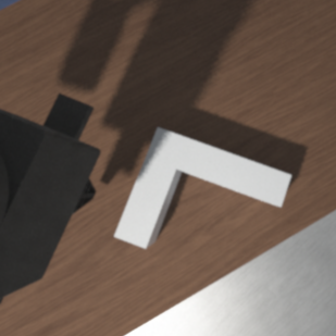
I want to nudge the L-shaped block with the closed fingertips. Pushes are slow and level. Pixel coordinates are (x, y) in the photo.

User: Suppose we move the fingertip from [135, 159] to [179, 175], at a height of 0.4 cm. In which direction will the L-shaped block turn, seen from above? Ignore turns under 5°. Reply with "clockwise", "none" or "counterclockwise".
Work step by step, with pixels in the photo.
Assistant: In the photo, it goes mostly right.
The center of mass is at [194, 180].
The push's line passes through the center of mass.
Pushing right, through the center of mass, slides it with almost no turn.
Answer: none
